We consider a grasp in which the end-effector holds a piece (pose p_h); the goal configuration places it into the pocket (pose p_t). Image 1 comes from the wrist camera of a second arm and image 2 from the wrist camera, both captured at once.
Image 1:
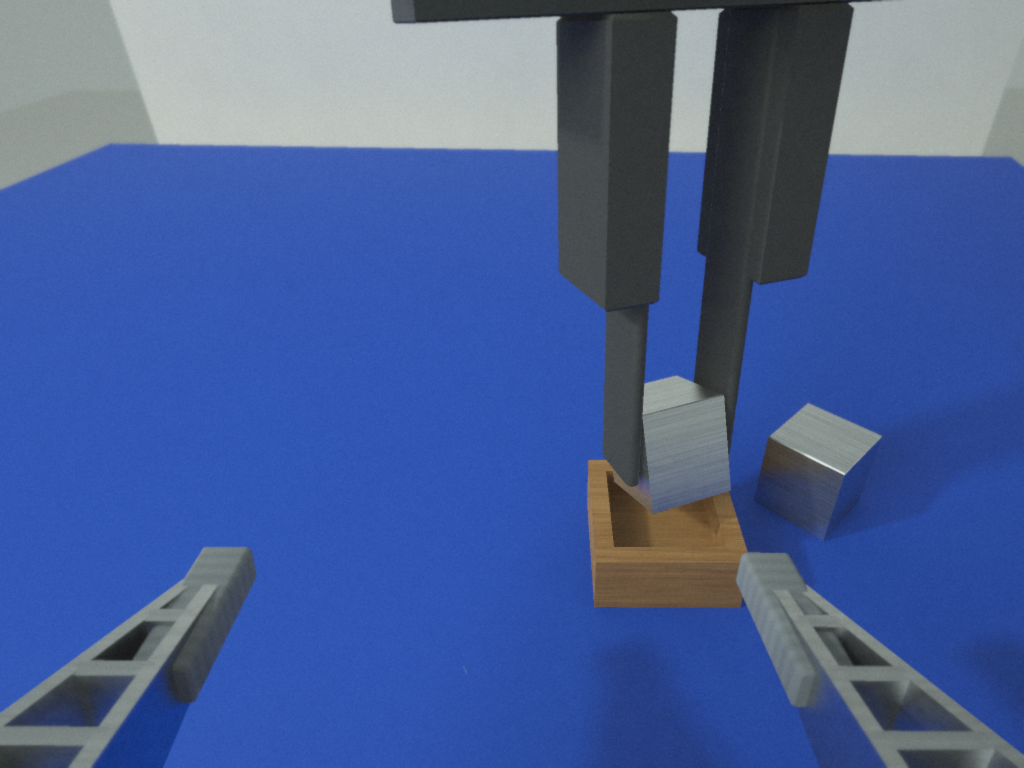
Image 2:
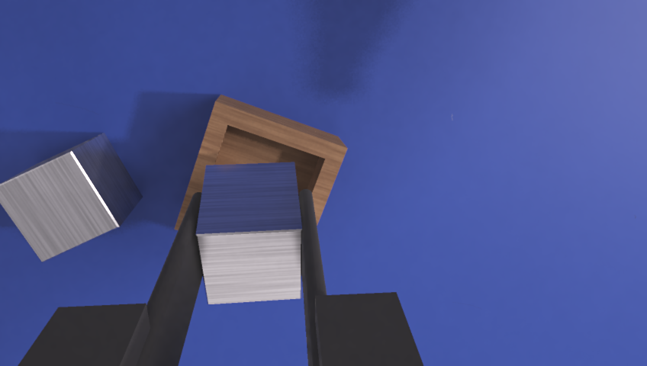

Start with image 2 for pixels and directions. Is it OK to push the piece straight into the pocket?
No. Swing the piece's back end 20.1° toward the viewer, pivoting on its leading end. Twist it 21.3° clockwise, as seen from its back end. Then slide it straight in.
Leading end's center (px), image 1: (670, 486)
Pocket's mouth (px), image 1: (662, 506)
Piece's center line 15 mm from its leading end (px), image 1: (665, 440)
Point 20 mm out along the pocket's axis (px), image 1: (667, 457)
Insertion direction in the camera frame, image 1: [0.05, 0.82, 0.58]
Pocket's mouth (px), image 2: (260, 188)
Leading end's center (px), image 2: (253, 197)
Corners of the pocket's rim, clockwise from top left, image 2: (227, 124), (325, 158), (291, 247), (196, 218)
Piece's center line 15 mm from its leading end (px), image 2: (252, 230)
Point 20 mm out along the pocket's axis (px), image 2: (260, 209)
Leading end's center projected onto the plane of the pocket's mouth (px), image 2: (253, 190)
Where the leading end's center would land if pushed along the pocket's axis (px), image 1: (668, 503)
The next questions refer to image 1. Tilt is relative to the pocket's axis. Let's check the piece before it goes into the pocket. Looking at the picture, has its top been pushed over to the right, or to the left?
Left
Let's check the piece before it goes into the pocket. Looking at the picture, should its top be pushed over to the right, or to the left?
Right
